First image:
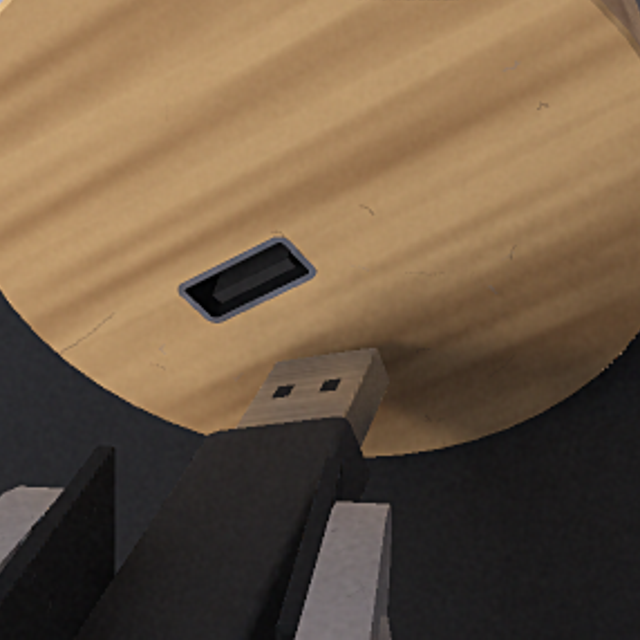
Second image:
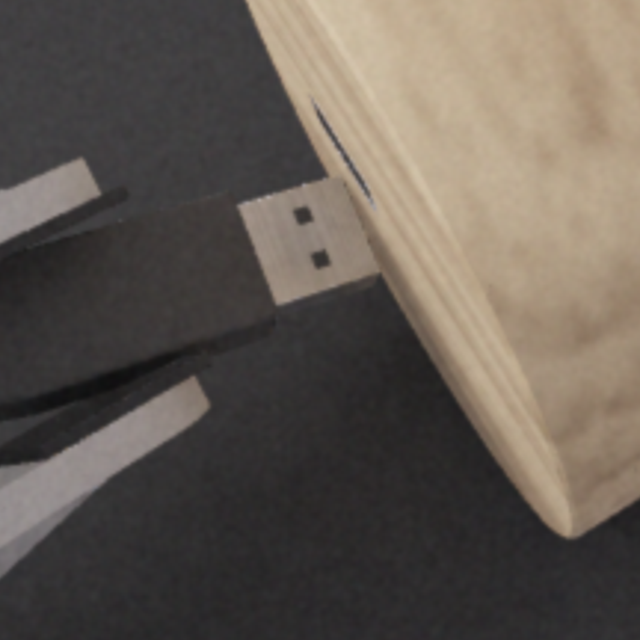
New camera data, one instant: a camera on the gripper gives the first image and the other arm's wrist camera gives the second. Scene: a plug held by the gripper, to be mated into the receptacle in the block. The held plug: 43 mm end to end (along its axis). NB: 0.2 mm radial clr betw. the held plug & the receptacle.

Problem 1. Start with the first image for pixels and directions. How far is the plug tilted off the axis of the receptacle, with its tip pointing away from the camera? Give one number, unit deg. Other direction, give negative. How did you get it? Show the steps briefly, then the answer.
If it were straight, the plug would be seen about 50° from end-on
It's seen about 43° from end-on
Its tail end leans 50 - 43 = 7° toward the camera, so its tip points away from the camera
Final answer: 7

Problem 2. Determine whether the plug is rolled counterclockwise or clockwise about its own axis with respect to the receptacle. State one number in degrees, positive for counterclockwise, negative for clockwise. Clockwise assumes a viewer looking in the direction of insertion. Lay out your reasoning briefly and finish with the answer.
Across its tip, its midline runs from (283, 377) to (384, 363)
Matched to the receptacle, that would run from (289, 387) to (378, 352)
So it's rolled about 13° clockwise
Final answer: -13

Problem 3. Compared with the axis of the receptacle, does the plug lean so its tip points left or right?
Right

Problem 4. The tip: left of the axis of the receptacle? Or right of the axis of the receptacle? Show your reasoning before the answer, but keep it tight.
Tip at (333, 370), receptacle at (246, 281)
Gap along the axis ≈ 1.3 mm
Pushed straight in, it lands at (334, 361)
Its miss has a component of 103.6 px right
Scale that way ≈ 9.71 px/mm
Offset = 103.6 / 9.71 = 10.7 mm
Final answer: Right

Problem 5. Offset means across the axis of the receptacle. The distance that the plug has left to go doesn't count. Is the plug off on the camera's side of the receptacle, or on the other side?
the other side

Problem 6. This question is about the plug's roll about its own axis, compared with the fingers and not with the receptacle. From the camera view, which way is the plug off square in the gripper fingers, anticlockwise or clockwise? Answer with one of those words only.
anticlockwise

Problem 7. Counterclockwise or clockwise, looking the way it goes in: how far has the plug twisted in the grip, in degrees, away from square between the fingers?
counterclockwise, 20 degrees
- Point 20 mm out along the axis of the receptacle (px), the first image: (194, 454)
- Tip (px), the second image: (358, 229)
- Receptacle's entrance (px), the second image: (343, 153)
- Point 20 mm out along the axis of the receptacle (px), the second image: (162, 249)
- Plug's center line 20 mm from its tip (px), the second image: (177, 286)
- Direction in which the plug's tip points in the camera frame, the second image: [0.85, -0.25, 0.46]
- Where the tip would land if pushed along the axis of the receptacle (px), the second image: (369, 223)
